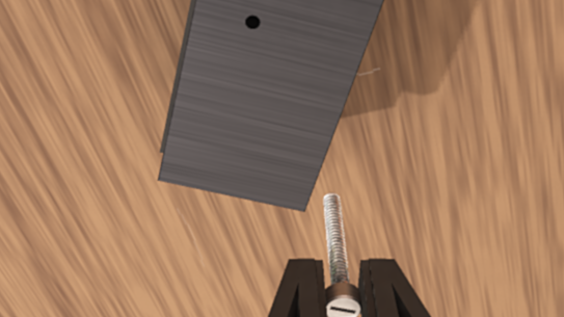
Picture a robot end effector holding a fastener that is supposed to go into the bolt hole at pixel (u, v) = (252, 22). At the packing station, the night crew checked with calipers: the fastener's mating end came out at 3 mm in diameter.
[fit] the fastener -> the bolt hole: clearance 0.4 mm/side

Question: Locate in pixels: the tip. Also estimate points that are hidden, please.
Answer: x=331, y=198
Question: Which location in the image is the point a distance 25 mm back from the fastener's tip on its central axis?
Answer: x=342, y=307
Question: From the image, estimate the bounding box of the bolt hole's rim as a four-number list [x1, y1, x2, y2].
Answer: [245, 15, 260, 29]
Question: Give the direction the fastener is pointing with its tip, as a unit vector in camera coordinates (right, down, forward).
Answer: [0.00, -0.60, 0.80]
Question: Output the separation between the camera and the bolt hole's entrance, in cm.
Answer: 18.6 cm
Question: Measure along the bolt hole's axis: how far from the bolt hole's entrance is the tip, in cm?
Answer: 6.75 cm
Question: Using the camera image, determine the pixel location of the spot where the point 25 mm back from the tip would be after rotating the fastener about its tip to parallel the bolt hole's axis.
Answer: x=338, y=306
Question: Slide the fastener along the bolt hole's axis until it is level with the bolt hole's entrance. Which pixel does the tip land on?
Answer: x=320, y=26
